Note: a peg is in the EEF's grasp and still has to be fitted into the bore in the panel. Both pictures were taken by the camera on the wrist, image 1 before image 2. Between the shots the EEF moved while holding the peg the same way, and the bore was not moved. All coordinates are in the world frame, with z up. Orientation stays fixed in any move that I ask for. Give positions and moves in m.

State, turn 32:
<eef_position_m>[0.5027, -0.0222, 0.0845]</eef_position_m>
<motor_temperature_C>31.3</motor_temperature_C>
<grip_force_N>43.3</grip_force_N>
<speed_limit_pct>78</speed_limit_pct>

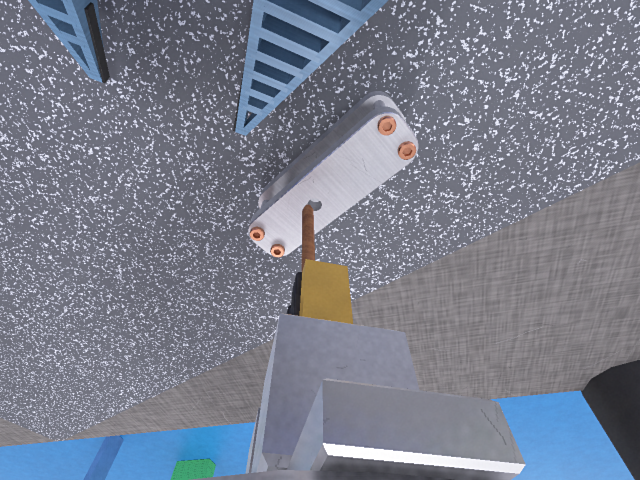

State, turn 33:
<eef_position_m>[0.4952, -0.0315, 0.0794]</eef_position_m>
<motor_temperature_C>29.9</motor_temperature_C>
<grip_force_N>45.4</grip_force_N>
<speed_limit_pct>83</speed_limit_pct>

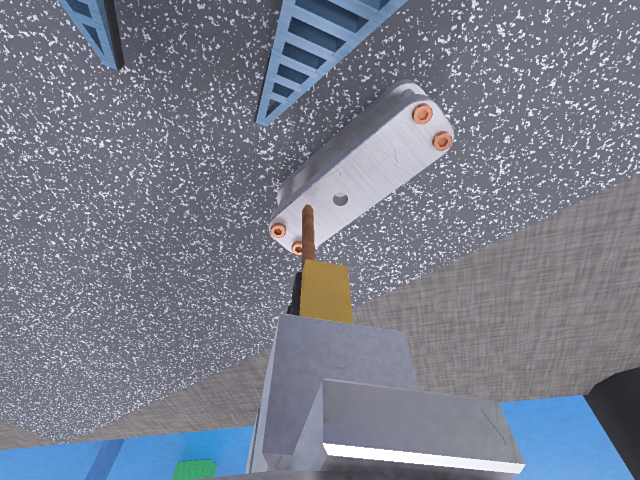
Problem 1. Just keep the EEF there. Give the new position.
[0.4952, -0.0315, 0.0794]
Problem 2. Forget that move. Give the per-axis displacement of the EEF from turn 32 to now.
[-0.0075, -0.0093, -0.0051]
